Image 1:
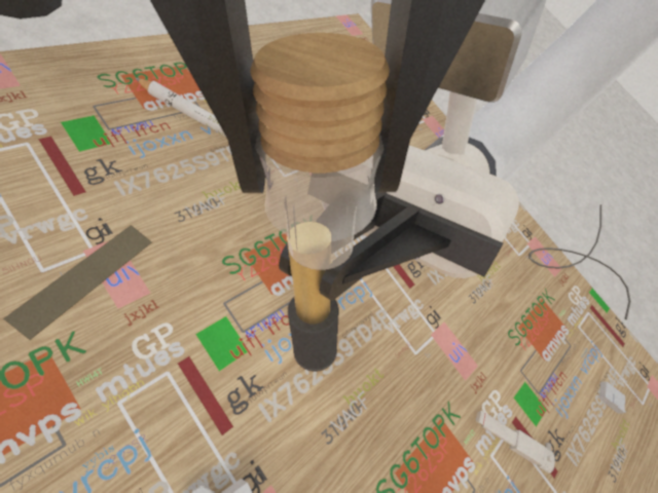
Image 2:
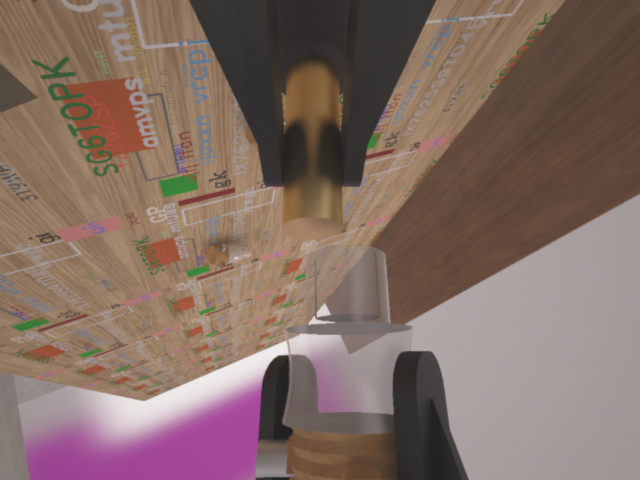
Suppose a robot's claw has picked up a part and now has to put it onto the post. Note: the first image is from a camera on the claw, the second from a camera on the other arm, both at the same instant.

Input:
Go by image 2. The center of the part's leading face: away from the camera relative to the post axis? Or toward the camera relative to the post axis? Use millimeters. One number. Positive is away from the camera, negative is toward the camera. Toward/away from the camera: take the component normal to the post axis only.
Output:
4.6
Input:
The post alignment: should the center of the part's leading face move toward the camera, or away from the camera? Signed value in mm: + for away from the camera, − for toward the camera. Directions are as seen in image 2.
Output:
-4.6
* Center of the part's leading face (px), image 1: (320, 245)
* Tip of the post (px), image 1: (309, 237)
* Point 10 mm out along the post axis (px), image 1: (308, 213)
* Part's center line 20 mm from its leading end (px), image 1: (320, 189)
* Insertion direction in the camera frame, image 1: [0.01, 0.63, 0.78]
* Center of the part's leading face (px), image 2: (345, 257)
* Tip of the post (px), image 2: (312, 229)
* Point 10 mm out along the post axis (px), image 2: (312, 273)
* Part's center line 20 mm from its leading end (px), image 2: (348, 348)
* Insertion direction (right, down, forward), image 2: [0.00, -0.96, 0.29]
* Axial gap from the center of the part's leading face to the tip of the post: 5.1 mm
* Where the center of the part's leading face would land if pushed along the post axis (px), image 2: (344, 236)
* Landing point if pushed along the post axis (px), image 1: (320, 256)
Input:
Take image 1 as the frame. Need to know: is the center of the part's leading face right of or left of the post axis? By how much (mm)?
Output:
3.2 mm right
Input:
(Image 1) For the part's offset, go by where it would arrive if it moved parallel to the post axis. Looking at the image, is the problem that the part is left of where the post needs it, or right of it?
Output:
It's right of it.
